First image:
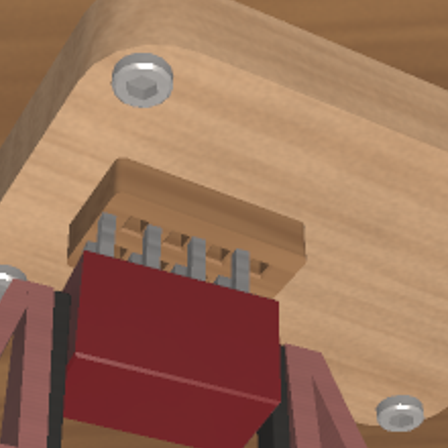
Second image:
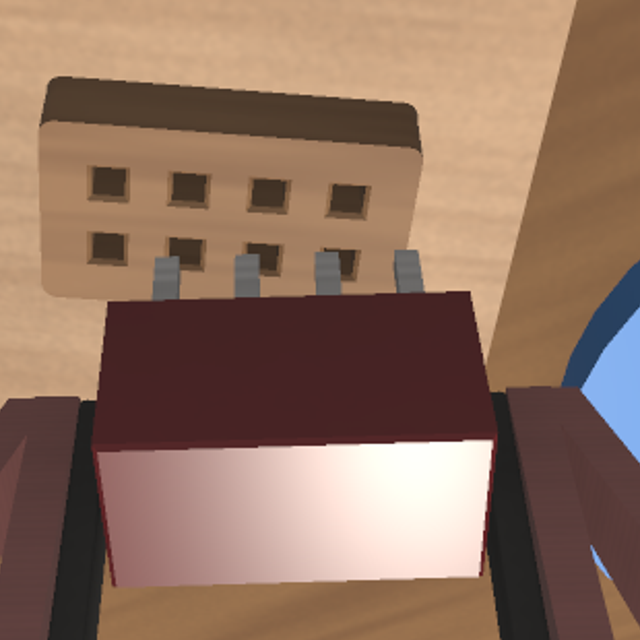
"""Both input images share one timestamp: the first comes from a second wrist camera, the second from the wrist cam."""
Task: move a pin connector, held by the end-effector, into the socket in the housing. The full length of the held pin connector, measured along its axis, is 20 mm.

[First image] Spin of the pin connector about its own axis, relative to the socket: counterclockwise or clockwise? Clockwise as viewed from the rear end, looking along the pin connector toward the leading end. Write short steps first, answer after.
Across its leading end, its midline runs from (92, 230) to (237, 269)
Matched to the socket, that would run from (96, 225) to (233, 273)
So it's rolled about 6° counterclockwise
Answer: counterclockwise
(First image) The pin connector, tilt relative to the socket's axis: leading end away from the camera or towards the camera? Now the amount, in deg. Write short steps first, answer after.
Leading end at (166, 250)
20 mm back along its center line: (159, 406)
If it were straight, that would be at (164, 403)
The difference has a component of 3.0 px away from the camera
At about 5.82 px/mm, that's 3.0 / 5.82 = 0.5 mm
Its rear end leans asin(0.5 / 20) = 1° that way, so its leading end points towards the camera
Answer: 1 degree towards
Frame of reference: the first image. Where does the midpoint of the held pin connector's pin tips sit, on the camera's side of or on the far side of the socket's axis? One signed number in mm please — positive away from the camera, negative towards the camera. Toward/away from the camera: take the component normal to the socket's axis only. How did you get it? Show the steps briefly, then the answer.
The first image: leading end at (166, 250), socket at (186, 261)
The second image: leading end at (287, 294), socket at (226, 225)
Let g be the gap along the axis, d the offset away from the first image's camera, and s the offset to the right in the first image
s ≈ -2.3 mm
In the first image it looks -1.3 mm out along the axis: 0.76 g + 0.65 d + 0.01 s = -1.3
In the second image it looks 4.3 mm out along the axis: 0.59 g - 0.73 d + 0.35 s = 4.3
Solving: g = 2.5 mm, d = -4.9 mm
Answer: -4.9
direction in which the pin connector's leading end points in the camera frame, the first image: [0.02, -0.74, 0.67]
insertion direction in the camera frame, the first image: [-0.01, -0.73, 0.69]
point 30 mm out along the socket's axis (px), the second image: (214, 582)
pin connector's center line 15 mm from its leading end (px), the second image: (293, 451)
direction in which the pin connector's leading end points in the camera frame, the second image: [-0.03, -0.66, 0.75]
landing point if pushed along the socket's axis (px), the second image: (287, 270)
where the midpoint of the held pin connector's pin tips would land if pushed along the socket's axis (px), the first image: (166, 232)
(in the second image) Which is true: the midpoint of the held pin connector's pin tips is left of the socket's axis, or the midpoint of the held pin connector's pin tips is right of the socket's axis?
right
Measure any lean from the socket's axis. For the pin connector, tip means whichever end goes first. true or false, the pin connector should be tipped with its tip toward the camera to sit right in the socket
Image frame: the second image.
true
